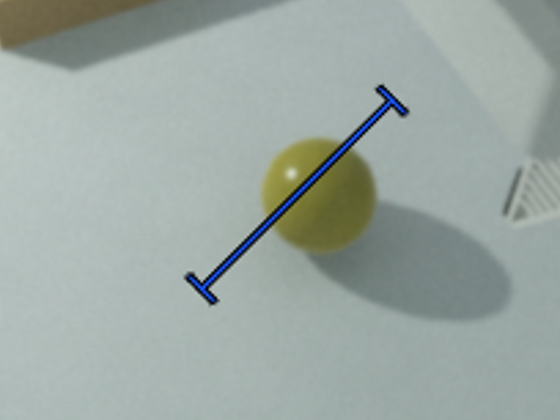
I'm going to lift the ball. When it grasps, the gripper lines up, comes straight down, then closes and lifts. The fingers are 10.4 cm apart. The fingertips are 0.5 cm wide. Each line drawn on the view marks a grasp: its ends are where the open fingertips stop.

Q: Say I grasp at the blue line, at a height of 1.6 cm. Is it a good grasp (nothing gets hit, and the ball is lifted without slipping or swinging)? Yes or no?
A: Yes
